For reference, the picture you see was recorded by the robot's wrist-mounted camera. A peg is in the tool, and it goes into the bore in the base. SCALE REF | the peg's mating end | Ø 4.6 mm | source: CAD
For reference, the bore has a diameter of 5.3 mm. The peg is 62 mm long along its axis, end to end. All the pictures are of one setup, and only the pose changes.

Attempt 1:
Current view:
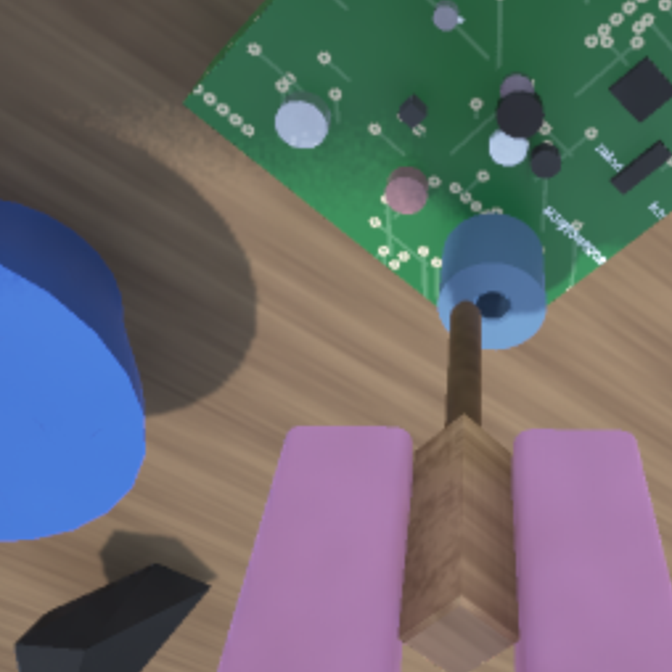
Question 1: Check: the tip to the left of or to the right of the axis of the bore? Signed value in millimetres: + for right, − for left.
-4.1

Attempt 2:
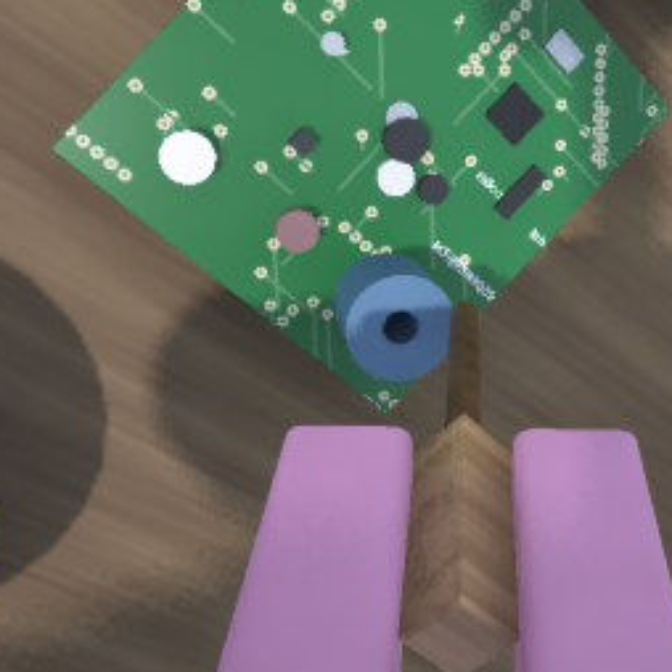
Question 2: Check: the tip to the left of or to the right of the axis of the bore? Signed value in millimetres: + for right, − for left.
9.9

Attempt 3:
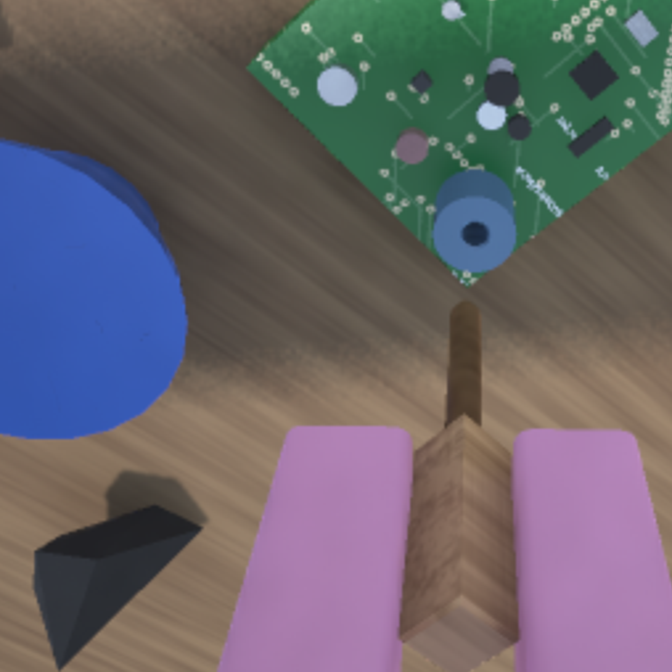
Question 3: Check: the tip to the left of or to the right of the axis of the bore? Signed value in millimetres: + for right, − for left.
-1.6

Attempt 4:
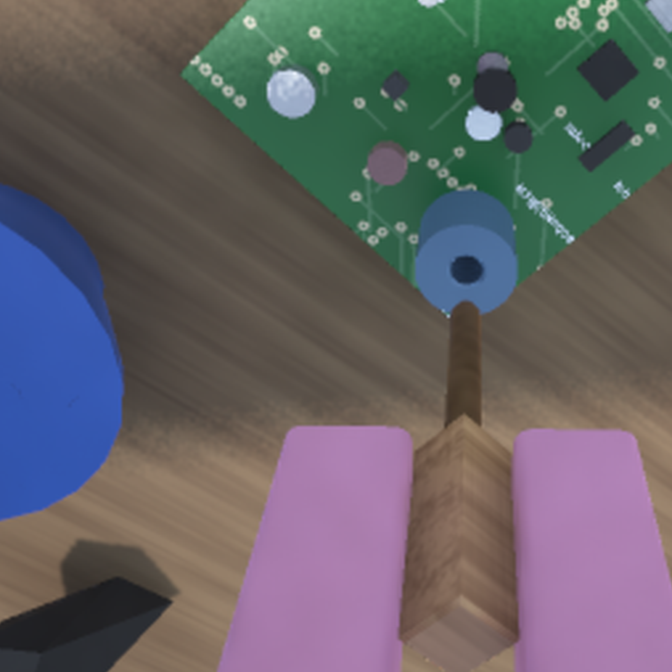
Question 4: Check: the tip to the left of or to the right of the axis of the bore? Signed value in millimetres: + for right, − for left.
0.0

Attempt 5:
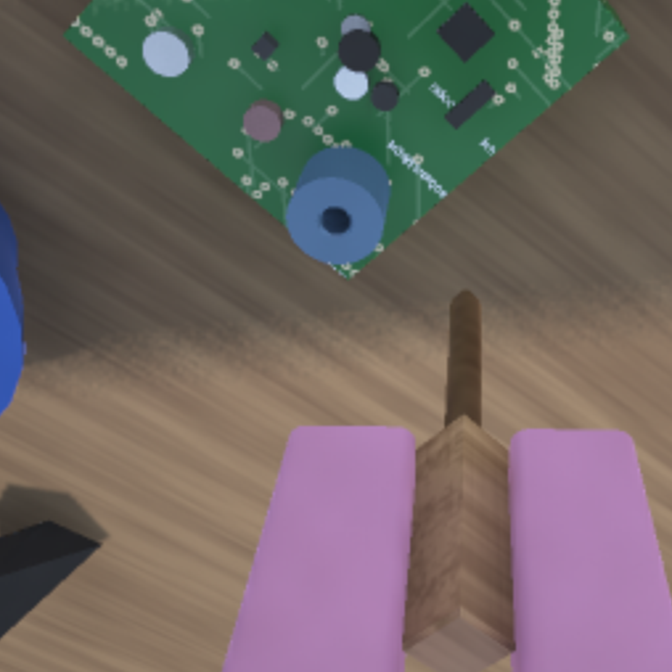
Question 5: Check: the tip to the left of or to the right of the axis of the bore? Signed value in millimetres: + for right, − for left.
22.7

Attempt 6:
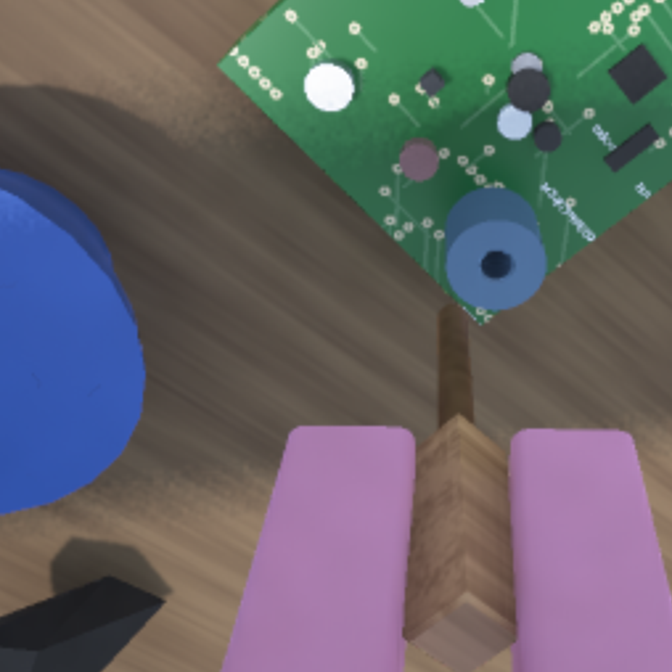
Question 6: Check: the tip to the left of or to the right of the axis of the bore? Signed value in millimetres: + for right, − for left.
-7.7

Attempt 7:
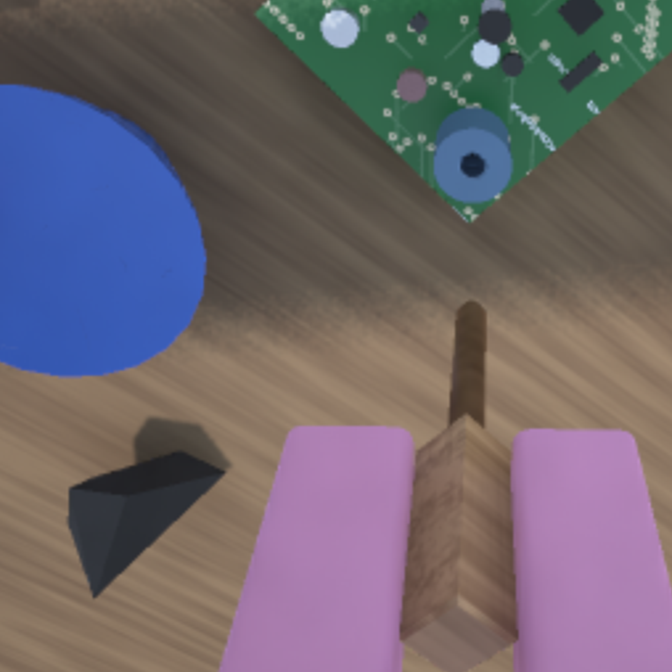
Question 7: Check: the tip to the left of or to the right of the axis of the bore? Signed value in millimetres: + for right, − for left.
0.0

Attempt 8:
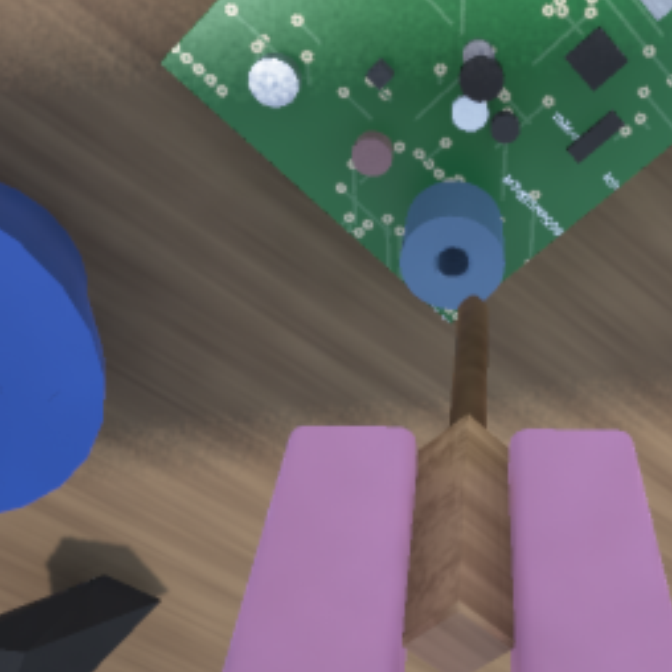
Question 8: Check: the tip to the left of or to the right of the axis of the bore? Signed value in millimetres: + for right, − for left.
3.4
